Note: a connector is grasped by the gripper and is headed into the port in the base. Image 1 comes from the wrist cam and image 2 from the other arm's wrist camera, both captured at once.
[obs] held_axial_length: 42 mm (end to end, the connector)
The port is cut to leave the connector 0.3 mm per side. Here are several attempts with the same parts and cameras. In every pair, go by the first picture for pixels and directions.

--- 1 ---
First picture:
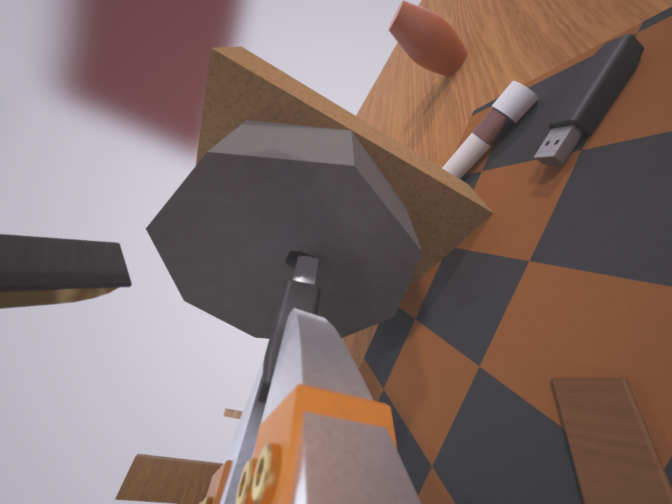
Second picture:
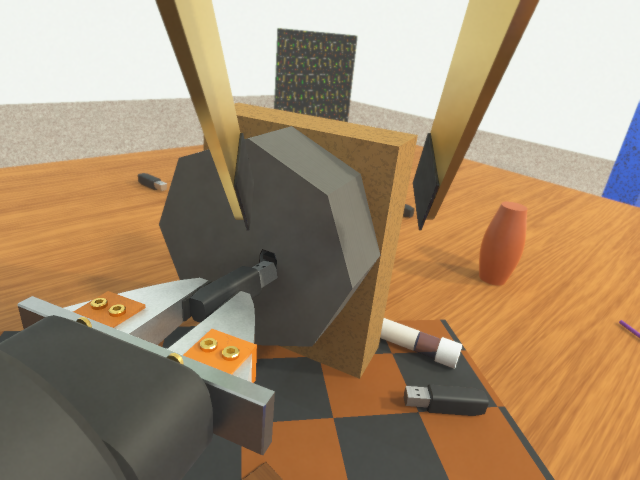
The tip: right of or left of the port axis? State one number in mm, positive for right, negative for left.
3.5

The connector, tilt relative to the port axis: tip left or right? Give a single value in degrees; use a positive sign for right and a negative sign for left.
1

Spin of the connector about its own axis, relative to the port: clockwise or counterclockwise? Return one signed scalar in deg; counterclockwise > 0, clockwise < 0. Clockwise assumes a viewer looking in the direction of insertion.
12

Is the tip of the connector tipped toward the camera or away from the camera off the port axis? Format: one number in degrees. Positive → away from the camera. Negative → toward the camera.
-7

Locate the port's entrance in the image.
(297,260)

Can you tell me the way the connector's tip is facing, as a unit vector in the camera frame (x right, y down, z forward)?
[0.08, -0.75, 0.66]

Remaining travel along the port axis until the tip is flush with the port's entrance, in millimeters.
2.3 mm

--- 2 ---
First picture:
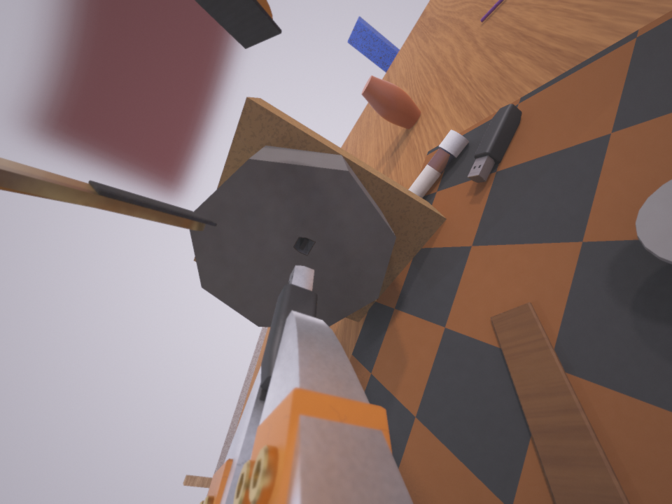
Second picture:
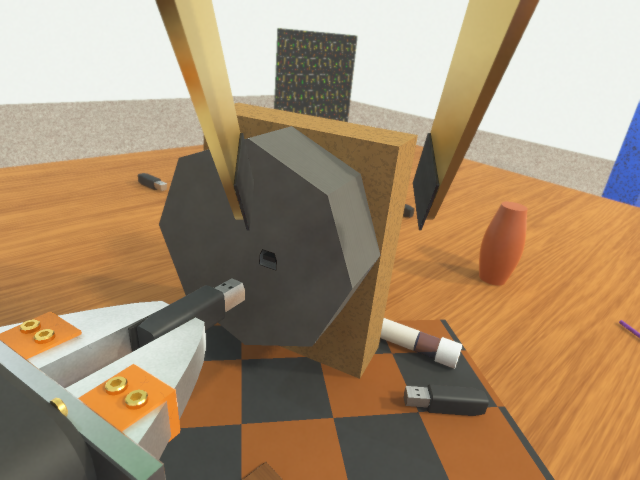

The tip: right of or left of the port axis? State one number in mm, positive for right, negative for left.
0.3

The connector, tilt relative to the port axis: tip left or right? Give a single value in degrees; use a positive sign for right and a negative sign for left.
2

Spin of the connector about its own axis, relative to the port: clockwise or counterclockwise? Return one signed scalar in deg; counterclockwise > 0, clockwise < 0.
3

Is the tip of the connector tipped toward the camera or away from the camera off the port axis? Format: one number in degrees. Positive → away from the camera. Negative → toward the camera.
-6

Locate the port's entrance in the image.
(303,245)

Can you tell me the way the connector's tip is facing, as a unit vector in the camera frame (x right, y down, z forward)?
[0.01, -0.62, 0.79]

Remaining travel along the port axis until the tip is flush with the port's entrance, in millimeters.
28.5 mm

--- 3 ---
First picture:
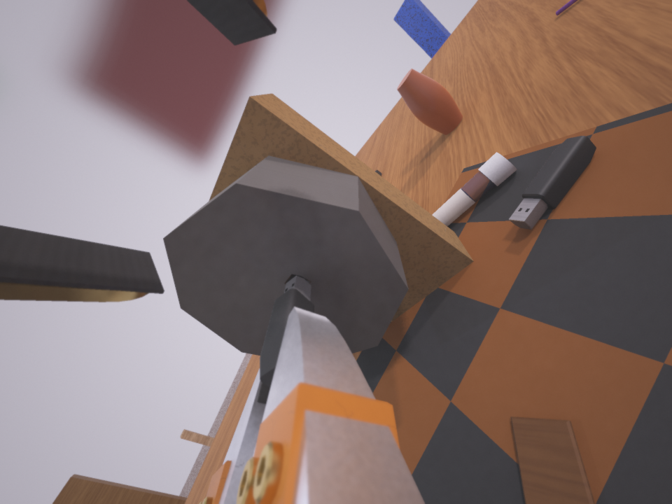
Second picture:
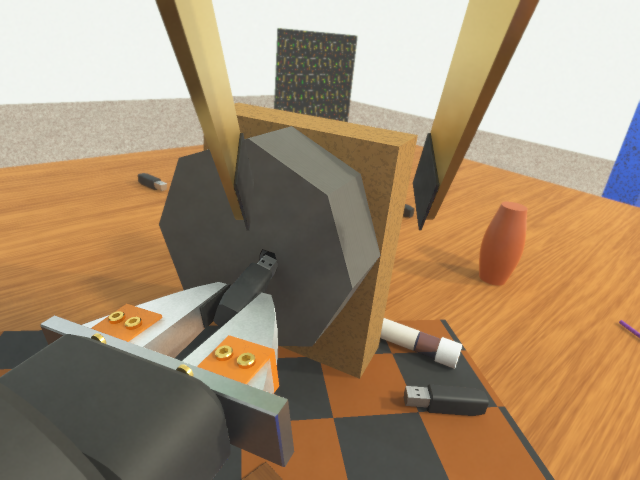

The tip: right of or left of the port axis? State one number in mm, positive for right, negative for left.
0.5

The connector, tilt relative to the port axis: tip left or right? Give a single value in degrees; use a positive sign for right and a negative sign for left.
-4

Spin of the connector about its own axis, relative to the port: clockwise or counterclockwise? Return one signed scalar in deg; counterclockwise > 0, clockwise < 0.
-16

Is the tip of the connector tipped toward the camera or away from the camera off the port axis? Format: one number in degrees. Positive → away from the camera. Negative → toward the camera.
10

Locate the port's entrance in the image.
(296,283)

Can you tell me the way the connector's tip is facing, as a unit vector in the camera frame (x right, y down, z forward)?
[-0.05, -0.46, 0.89]

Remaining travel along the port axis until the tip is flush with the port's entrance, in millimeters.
3.4 mm
